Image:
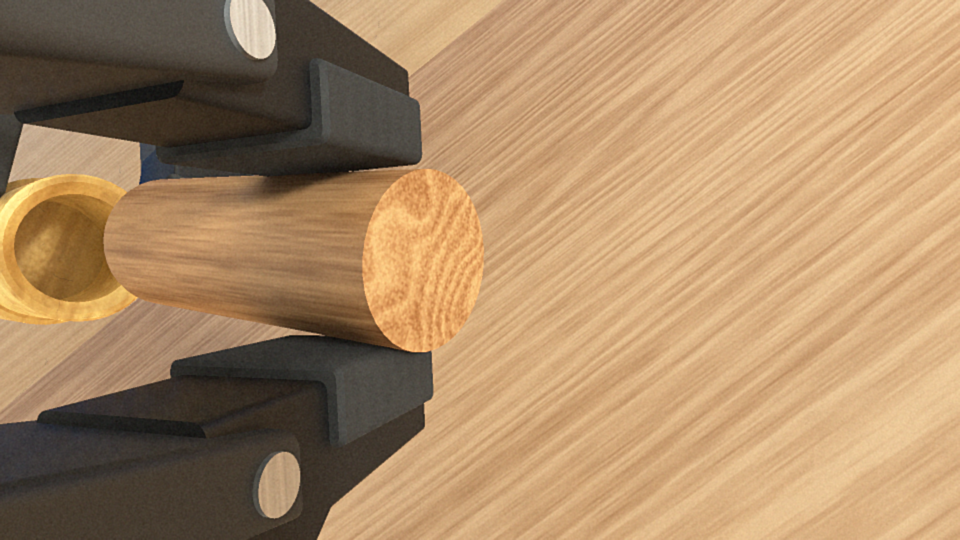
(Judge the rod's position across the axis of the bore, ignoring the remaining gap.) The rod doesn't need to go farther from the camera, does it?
No, it doesn't.
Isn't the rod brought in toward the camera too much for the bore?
No
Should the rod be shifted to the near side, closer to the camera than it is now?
Yes
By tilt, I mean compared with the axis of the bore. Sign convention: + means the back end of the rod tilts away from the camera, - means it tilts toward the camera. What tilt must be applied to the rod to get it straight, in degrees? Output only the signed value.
-5
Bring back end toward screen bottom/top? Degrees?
Toward screen top, 5°
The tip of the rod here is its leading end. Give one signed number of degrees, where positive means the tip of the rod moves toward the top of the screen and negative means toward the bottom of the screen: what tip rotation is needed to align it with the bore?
-5
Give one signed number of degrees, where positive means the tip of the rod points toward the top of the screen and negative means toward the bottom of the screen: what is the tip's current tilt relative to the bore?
5
